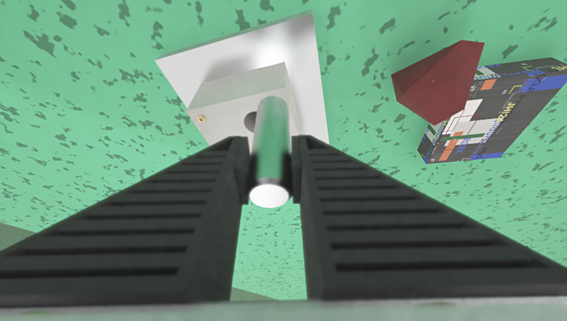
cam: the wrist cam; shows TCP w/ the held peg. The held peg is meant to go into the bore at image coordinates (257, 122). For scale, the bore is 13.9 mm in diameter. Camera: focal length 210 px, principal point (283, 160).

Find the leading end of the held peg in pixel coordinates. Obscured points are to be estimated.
(273, 108)

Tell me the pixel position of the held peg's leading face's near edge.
(274, 97)

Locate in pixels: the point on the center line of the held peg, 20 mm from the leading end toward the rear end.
(271, 136)

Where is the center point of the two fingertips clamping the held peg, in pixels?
(270, 154)

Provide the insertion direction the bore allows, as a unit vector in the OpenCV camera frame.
[0.00, -0.73, 0.69]

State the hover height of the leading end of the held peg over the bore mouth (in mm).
6.5

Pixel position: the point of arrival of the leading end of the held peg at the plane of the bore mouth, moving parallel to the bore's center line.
(273, 100)

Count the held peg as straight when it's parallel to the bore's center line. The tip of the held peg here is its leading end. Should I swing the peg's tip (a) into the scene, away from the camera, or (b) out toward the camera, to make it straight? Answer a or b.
b

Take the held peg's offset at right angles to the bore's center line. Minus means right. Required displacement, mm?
6.7 mm

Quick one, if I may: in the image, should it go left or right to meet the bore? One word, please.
left

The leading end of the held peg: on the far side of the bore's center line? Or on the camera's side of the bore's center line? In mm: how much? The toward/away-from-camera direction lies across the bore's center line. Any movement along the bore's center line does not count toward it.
13.8 mm to the camera's side

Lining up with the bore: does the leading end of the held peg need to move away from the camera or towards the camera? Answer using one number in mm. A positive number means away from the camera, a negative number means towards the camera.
13.8

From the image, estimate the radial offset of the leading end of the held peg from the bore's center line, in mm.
15.3
